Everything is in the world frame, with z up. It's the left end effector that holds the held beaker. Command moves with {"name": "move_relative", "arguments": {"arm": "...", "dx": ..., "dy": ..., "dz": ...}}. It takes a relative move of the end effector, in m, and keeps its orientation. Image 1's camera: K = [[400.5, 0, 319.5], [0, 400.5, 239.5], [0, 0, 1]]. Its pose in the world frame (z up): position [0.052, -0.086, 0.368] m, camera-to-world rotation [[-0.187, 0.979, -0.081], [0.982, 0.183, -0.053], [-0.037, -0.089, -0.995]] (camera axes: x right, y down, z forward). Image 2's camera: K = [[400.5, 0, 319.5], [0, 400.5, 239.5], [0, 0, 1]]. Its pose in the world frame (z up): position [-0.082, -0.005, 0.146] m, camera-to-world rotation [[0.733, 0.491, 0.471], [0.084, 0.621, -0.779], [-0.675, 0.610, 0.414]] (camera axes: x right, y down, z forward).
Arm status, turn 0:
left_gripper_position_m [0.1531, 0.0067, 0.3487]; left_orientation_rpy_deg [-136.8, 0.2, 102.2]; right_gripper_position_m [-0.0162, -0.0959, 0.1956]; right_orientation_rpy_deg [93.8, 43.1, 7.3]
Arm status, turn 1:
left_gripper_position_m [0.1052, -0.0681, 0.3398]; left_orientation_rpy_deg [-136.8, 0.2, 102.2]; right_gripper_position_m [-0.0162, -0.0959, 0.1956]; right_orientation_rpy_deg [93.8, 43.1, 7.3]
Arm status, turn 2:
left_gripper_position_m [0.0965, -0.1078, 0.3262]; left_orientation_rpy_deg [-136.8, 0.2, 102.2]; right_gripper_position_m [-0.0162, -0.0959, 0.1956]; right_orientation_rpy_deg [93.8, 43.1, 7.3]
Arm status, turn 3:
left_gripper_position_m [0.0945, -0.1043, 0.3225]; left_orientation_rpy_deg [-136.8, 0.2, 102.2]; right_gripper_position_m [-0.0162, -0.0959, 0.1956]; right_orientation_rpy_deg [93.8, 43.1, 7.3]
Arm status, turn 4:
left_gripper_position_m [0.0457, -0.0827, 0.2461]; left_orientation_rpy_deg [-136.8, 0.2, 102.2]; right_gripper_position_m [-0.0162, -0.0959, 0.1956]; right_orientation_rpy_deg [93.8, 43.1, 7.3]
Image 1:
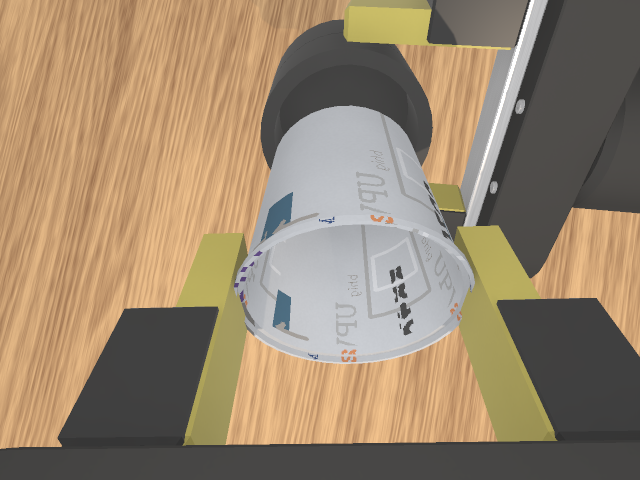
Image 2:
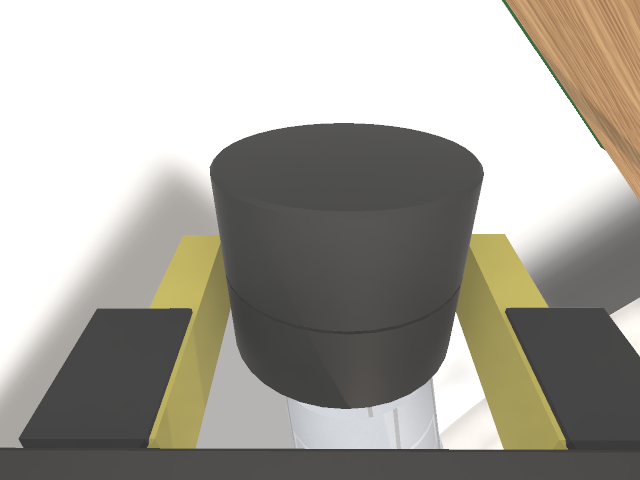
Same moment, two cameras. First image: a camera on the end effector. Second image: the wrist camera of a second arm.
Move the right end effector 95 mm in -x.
{"name": "move_relative", "arguments": {"arm": "right", "dx": -0.0950, "dy": 0.0000, "dz": 0.0000}}
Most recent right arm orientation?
[93.8, 43.1, 7.3]
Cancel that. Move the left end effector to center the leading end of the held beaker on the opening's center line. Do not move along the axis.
{"name": "move_relative", "arguments": {"arm": "left", "dx": -0.0036, "dy": 0.0009, "dz": 0.0031}}
